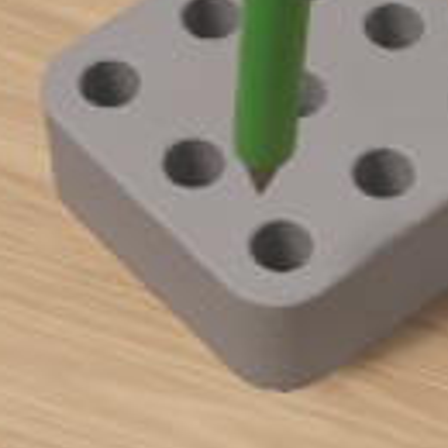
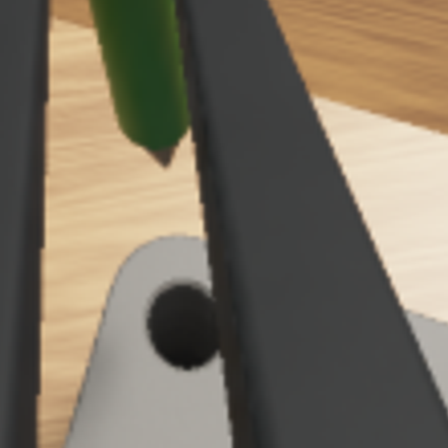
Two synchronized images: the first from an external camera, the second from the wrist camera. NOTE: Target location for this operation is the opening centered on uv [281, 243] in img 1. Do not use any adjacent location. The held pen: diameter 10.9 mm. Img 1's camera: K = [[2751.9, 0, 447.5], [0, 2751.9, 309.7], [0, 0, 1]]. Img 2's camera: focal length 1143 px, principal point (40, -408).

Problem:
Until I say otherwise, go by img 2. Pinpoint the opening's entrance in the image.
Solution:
(185, 324)
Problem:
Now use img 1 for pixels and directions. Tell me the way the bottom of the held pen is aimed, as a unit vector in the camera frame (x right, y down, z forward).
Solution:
[-0.11, 0.50, 0.86]
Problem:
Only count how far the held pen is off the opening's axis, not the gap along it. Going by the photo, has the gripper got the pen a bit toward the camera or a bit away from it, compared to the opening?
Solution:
A bit toward the camera, 9.9 mm.
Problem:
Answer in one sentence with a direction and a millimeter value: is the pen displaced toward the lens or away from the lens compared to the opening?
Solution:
It is displaced 9.9 mm toward the lens.
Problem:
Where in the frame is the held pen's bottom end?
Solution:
(259, 192)
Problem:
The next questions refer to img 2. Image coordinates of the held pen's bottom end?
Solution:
(165, 165)
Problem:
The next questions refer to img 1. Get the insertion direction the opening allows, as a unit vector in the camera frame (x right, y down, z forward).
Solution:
[-0.03, 0.55, 0.83]
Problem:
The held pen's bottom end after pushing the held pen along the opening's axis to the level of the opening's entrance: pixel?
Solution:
(264, 288)
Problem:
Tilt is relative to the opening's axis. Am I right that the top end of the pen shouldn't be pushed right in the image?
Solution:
Yes
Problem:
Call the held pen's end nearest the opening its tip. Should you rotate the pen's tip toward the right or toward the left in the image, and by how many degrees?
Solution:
Toward the right, 4°
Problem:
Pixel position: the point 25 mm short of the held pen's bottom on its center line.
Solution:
(266, 111)
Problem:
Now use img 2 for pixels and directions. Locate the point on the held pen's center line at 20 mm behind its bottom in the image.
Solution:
(151, 93)
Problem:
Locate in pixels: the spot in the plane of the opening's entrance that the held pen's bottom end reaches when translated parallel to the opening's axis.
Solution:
(165, 253)
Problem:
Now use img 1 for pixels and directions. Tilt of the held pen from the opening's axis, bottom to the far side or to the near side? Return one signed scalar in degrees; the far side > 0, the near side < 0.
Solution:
3
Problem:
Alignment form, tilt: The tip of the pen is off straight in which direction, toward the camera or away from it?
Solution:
The tip is off straight by 3° away from the camera.
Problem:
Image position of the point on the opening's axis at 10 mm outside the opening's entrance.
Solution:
(280, 212)
